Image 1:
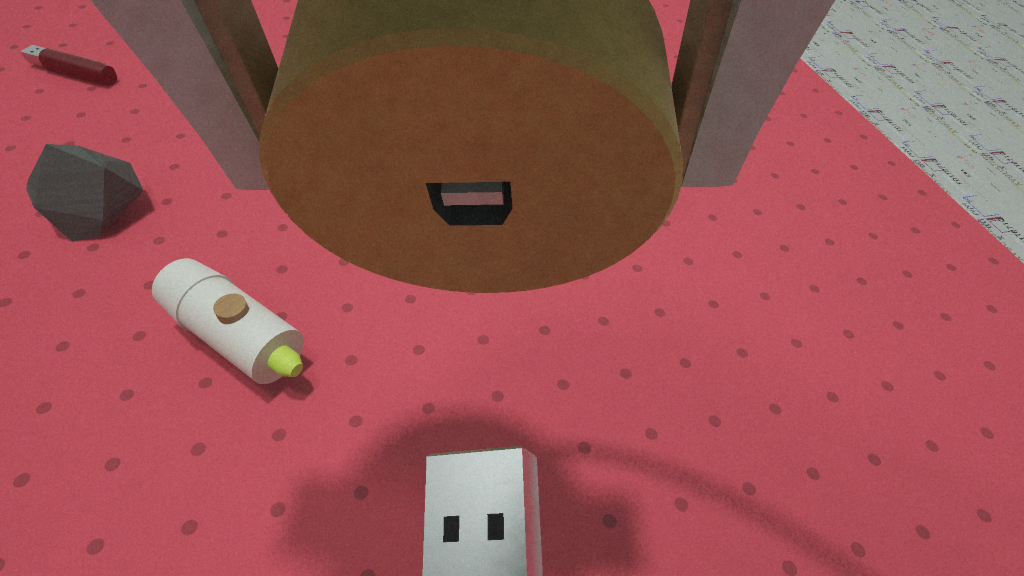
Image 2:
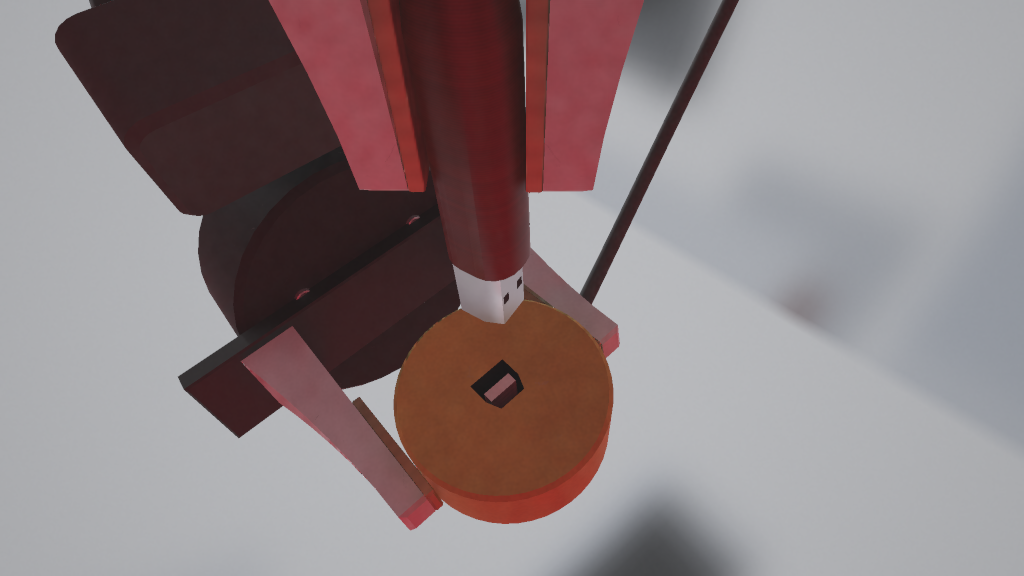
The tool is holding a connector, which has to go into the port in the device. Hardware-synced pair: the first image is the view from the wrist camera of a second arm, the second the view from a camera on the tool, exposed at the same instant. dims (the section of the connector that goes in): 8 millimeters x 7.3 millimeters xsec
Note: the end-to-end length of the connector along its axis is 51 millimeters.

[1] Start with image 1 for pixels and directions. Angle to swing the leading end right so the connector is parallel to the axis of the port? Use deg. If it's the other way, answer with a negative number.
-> 3
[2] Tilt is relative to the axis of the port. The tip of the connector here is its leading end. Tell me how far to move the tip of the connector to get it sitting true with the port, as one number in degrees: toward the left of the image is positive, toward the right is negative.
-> -3°
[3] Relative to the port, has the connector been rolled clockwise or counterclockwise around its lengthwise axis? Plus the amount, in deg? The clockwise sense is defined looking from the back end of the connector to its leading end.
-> counterclockwise, 15°
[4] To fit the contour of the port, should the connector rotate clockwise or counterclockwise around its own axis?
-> clockwise
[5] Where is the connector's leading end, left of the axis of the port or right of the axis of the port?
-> right
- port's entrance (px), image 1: (472, 205)
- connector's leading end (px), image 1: (488, 456)
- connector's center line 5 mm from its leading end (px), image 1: (489, 520)
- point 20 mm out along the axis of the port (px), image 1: (461, 390)
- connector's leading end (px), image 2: (495, 302)
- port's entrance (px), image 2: (499, 385)
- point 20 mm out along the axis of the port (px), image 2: (487, 331)
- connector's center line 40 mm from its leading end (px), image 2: (467, 72)
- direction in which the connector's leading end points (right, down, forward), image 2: [0.06, 0.61, 0.79]
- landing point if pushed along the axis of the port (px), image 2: (509, 376)
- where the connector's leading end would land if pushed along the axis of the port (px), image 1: (497, 204)
